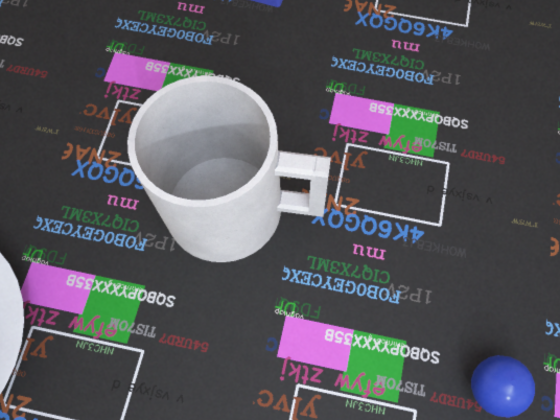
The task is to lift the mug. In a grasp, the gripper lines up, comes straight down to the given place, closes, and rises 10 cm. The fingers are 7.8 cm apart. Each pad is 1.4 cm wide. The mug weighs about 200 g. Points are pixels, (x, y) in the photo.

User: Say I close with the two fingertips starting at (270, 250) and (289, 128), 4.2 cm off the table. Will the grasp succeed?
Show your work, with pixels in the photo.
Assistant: Way in: clear.
The fingers overlap it by 4.5 cm from their tips.
Width at the pads: 2.7 cm
Once gripped, the pads press on it head-on.
Weight: about 200 g
Center of mass: (226, 183), 2.9 cm horizontally from the middle of where it's gripped
The pads can hold that.
Answer: Yes
